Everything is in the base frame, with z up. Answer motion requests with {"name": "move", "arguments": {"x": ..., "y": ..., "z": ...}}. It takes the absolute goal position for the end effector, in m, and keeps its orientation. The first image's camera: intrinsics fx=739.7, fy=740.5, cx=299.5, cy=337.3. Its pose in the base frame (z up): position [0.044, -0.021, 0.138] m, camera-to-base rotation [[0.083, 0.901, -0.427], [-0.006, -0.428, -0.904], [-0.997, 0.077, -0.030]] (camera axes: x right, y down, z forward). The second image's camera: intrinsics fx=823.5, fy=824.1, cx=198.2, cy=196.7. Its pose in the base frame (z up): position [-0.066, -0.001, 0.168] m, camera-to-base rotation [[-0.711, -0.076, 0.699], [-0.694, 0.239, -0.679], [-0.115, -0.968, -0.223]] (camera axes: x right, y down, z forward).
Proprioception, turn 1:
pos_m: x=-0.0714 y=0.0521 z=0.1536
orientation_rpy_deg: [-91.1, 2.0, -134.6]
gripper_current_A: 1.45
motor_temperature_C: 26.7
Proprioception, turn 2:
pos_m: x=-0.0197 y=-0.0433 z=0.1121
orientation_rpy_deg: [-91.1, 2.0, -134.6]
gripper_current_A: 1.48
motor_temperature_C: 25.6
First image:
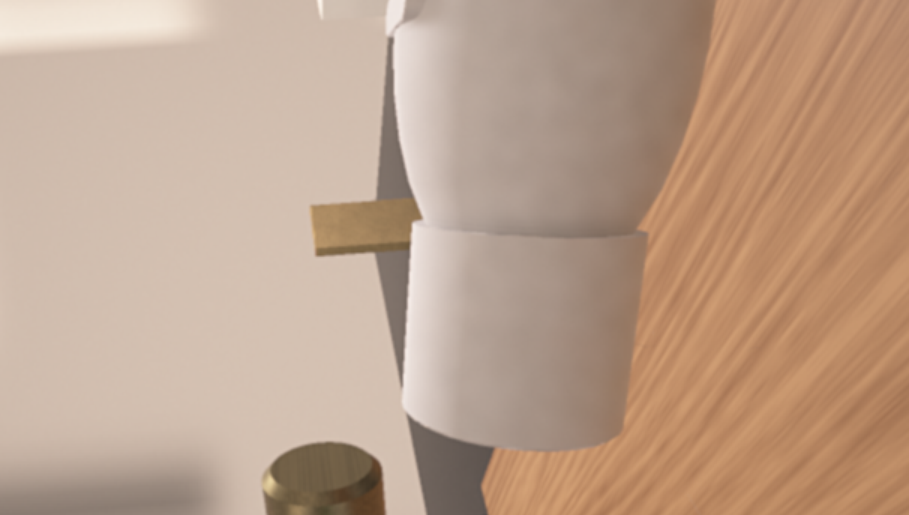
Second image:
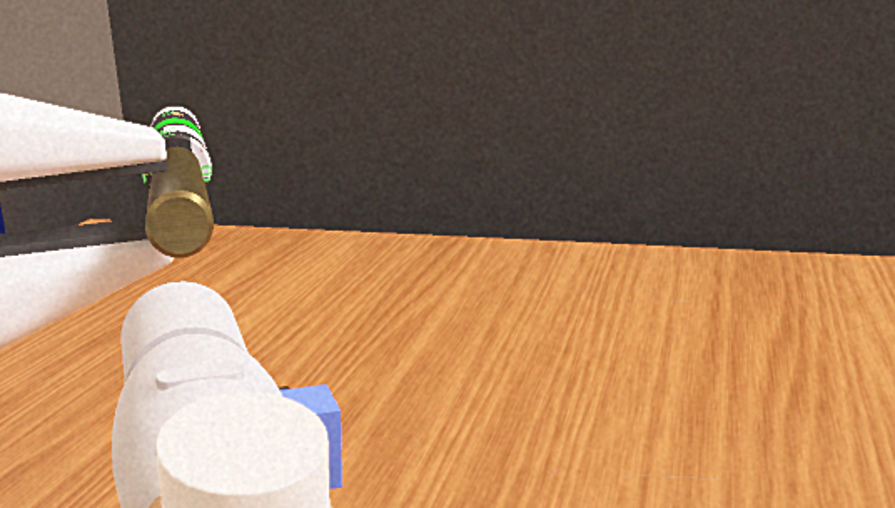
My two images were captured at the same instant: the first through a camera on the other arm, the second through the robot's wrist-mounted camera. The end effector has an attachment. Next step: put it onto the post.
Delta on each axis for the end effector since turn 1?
x=0.0517 y=-0.0954 z=-0.0415

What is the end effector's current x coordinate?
-0.0197

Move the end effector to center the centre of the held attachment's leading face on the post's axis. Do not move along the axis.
{"name": "move", "arguments": {"x": -0.0206, "y": -0.0453, "z": 0.1284}}

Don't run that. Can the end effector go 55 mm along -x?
{"name": "move", "arguments": {"x": -0.0747, "y": -0.0433, "z": 0.1121}}
